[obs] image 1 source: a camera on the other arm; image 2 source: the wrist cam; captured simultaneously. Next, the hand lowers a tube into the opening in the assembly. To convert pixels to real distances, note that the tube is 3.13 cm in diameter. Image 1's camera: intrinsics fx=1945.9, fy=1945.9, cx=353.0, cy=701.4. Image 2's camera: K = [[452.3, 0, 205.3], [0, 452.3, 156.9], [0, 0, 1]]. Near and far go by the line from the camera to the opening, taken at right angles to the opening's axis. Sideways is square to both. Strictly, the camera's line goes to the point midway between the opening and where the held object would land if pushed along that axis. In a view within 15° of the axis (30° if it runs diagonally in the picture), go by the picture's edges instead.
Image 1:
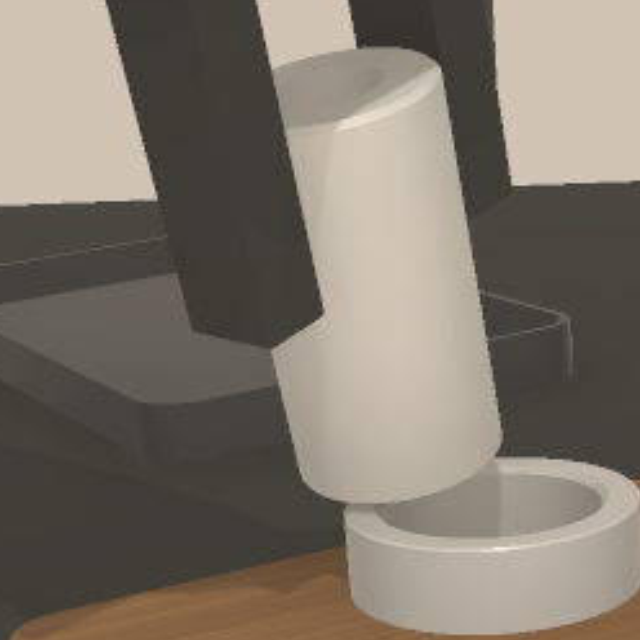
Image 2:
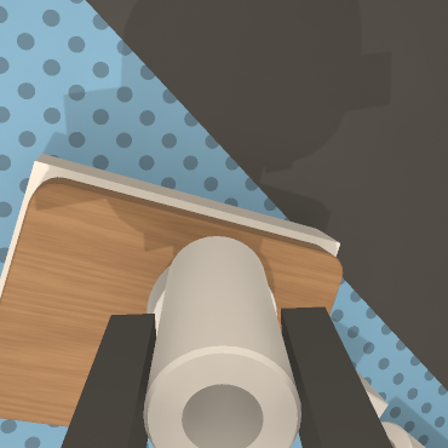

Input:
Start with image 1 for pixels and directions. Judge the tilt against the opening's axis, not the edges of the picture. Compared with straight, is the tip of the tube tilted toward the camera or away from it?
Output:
The tip is tilted 12.3° away from the camera.
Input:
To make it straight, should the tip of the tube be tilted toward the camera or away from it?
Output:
The tip should be tilted 12.3° toward the camera.
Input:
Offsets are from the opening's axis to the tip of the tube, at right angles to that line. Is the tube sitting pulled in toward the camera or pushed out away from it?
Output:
Pushed out away from the camera, 11 mm.
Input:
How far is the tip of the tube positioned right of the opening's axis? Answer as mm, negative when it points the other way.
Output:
-13
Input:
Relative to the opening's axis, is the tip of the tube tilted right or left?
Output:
Right
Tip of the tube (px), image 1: (400, 449)
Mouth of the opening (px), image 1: (491, 500)
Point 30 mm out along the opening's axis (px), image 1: (480, 297)
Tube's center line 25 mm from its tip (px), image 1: (369, 299)
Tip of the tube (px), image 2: (216, 282)
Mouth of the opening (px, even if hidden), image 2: (216, 324)
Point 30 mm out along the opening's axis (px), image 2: (243, 378)
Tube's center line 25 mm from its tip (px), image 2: (218, 327)
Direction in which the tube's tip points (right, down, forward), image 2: [0.00, -0.21, 0.98]
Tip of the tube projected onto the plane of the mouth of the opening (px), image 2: (212, 275)
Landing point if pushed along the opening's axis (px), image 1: (403, 483)
